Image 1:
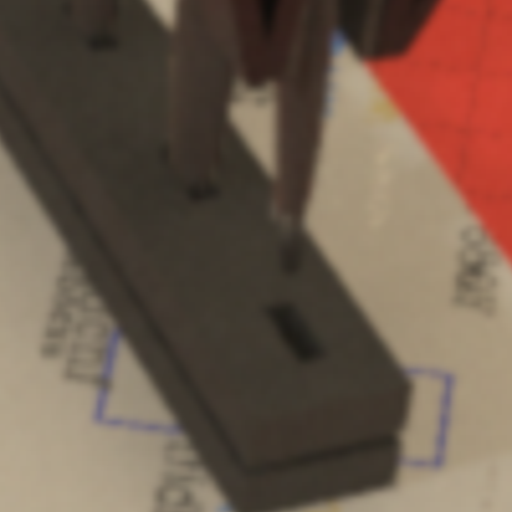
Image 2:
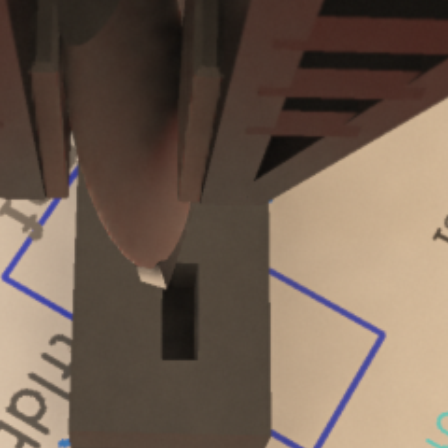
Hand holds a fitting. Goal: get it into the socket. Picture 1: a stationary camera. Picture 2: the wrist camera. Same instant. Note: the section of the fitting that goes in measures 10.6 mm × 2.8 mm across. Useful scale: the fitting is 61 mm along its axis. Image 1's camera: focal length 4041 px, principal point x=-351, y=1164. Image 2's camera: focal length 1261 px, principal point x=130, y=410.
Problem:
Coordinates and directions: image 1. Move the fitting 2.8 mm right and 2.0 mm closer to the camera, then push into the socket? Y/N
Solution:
No. Tilt the fitting's tail end 2.2 degrees right and 10.0 degrees farther from the camera, pivoting on its tip. Twist it 18.1 degrees counterclockwise, as seen from its tail end. Then make that move, and guide it straight in.
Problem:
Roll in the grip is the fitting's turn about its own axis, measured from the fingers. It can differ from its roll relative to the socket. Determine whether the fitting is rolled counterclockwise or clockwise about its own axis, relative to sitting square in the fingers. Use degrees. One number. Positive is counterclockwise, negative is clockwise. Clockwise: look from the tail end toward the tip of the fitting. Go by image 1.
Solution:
-17.6
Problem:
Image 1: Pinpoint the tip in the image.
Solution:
x=286, y=254
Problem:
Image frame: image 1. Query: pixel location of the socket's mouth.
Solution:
x=295, y=332
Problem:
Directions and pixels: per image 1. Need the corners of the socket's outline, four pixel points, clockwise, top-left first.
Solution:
x=262, y=307, x=292, y=301, x=329, y=356, x=299, y=363
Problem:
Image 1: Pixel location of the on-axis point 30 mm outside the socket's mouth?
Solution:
x=324, y=145
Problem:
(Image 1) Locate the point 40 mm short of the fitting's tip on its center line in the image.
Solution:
x=306, y=29
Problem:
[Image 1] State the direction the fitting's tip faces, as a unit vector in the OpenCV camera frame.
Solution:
[0.07, 0.50, 0.86]
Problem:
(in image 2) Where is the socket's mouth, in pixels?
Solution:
x=180, y=310
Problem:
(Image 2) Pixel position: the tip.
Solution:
x=172, y=247
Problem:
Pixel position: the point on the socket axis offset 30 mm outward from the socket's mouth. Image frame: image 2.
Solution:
x=197, y=197
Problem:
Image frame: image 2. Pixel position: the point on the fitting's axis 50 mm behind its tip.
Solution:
x=120, y=48
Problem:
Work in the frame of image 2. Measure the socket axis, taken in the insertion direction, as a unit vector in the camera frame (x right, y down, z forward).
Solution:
[-0.02, 0.28, 0.96]
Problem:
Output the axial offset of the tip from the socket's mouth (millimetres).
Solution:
10.9 mm
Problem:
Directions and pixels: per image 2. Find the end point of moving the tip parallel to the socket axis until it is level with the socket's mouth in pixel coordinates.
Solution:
x=167, y=285
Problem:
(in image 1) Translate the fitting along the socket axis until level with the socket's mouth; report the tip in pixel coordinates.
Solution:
x=276, y=320
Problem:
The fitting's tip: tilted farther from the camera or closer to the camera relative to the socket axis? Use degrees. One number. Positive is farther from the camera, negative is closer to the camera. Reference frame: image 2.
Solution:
8.4
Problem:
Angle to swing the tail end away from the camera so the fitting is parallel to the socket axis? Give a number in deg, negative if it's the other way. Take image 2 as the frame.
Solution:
8.4
